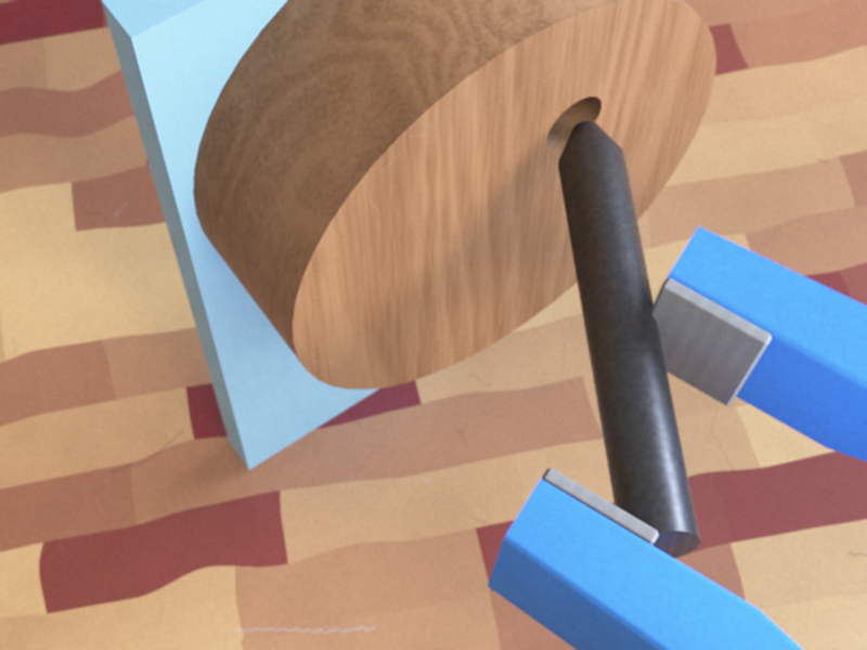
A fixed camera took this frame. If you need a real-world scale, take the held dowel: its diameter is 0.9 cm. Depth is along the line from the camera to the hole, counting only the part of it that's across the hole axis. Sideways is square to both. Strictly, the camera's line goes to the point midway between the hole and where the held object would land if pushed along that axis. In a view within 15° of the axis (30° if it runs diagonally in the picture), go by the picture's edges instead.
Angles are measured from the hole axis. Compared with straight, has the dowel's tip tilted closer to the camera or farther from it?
Farther from the camera.
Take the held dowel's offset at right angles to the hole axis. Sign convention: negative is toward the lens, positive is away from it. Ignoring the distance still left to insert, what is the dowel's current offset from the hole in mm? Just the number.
-1
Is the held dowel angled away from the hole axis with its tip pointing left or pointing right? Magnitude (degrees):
right, 25 degrees
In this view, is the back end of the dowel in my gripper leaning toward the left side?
Yes
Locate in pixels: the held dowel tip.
[585, 129]
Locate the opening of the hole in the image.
[574, 123]
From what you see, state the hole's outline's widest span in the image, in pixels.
70 px
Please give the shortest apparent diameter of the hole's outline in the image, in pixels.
30 px
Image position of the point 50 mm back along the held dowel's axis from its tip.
[645, 458]
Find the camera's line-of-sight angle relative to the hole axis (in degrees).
64 degrees
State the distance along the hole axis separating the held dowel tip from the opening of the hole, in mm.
3 mm
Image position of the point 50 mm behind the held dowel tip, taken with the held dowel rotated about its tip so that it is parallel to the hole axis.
[836, 395]
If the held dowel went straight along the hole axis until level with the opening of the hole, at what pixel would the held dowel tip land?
[573, 117]
